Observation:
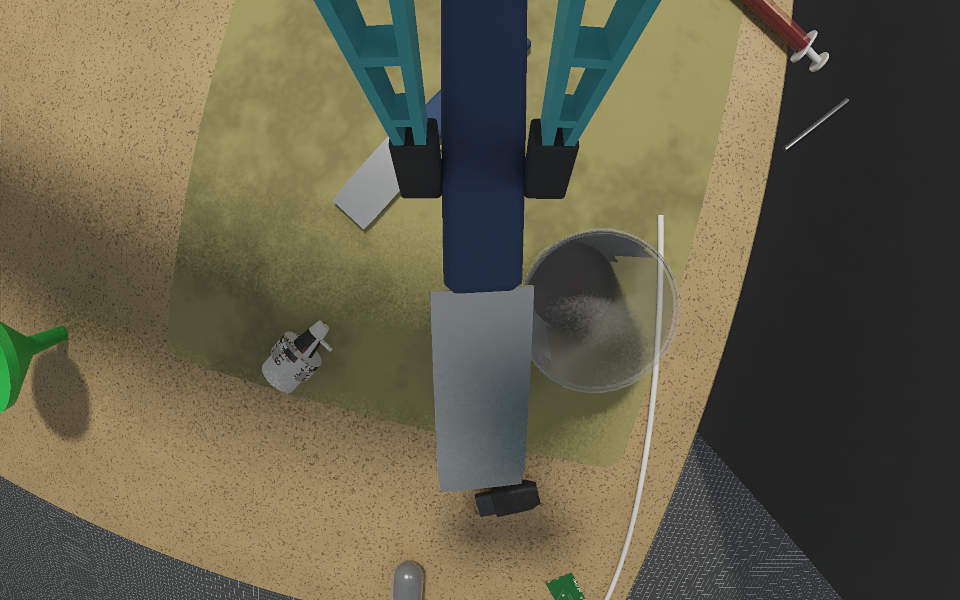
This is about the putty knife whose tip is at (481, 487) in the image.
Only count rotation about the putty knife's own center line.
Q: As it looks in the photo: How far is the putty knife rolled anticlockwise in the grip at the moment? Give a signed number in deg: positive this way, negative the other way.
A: 9.4
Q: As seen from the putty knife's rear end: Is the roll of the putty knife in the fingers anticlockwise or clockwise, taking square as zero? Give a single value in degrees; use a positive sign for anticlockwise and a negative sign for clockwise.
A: 9.4
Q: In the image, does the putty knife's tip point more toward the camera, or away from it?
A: away
